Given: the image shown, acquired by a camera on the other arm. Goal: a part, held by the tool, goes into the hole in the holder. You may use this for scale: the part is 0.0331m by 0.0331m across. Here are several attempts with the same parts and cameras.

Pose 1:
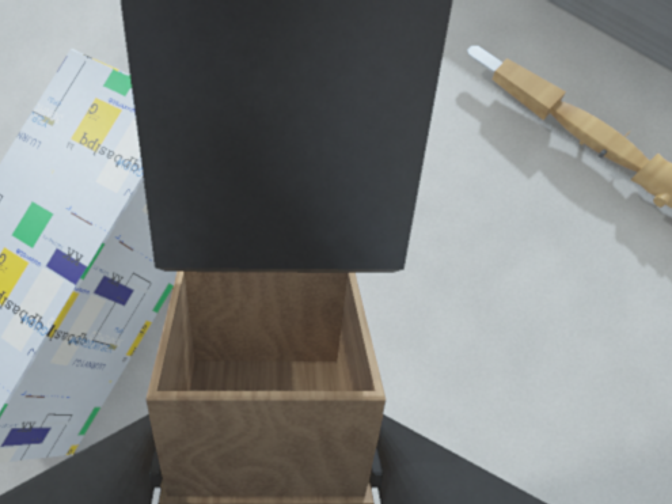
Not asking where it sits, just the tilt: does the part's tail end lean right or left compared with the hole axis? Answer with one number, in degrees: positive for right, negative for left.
0

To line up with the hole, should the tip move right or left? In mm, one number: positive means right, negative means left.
-1.7

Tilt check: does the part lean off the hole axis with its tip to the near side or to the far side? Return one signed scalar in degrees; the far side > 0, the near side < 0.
-5

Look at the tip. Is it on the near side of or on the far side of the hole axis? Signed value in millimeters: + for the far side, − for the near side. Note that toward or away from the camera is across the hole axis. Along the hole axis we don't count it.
2.4

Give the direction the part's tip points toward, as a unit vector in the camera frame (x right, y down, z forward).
[-0.01, 0.83, 0.56]

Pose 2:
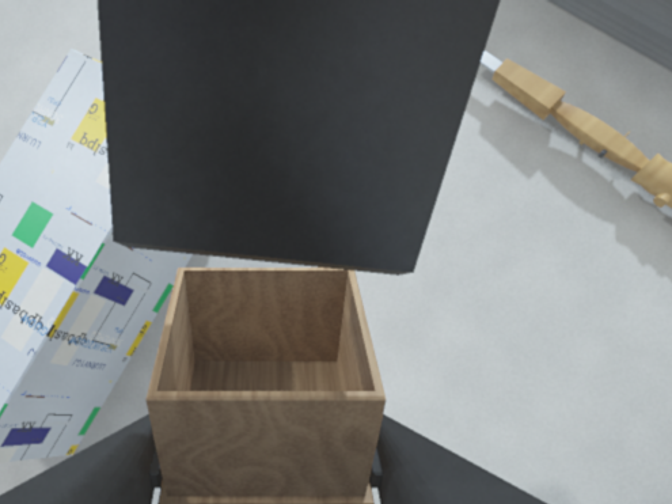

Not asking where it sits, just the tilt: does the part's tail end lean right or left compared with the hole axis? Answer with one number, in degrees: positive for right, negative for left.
6

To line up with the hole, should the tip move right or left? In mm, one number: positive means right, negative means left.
0.0

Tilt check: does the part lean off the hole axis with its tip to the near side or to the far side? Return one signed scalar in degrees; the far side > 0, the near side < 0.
-4

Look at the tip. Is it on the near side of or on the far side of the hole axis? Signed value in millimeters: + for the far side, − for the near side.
-6.8

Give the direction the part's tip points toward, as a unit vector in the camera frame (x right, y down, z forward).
[-0.11, 0.81, 0.57]
